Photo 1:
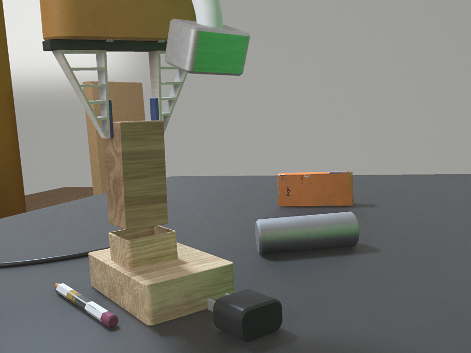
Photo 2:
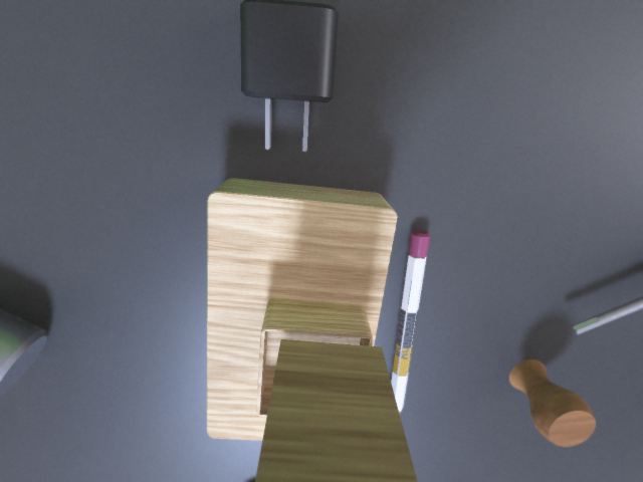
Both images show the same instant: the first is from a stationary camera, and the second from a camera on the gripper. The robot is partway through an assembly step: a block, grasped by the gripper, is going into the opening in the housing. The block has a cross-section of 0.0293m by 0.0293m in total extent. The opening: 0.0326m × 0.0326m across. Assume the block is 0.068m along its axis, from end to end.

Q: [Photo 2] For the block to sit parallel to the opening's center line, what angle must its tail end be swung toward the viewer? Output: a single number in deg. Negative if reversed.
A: -1.3
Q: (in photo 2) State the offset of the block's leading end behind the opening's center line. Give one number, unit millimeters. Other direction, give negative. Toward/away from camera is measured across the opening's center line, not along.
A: -3.5
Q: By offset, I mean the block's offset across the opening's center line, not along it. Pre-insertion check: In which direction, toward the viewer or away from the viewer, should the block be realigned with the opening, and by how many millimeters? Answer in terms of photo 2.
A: Away from the viewer, 3.5 mm
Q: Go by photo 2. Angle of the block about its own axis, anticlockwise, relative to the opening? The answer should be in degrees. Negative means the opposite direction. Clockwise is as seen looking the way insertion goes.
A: 0.6
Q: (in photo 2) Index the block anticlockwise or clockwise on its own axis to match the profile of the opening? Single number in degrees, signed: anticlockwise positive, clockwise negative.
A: -0.6
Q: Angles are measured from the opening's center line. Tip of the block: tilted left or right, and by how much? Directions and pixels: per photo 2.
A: Right by 1.6°
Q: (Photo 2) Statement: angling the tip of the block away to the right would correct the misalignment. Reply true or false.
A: false
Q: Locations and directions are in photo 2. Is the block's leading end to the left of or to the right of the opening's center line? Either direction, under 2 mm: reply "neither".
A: Right
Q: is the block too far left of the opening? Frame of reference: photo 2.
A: no
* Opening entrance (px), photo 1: [141, 231]
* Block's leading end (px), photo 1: [138, 223]
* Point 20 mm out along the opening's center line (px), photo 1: [139, 202]
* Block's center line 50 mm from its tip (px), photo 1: [134, 148]
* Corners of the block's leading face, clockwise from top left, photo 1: [110, 223], [148, 218], [166, 224], [126, 230]
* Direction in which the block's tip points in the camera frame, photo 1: [0.03, 0.99, 0.12]
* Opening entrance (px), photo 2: [312, 378]
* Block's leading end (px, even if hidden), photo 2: [326, 383]
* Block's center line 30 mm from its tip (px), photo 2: [328, 473]
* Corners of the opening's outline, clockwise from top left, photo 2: [265, 331], [370, 338], [355, 419], [259, 414]
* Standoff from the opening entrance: 6.6 mm
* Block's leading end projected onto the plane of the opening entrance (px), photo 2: [325, 368]
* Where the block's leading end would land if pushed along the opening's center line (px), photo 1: [139, 233]
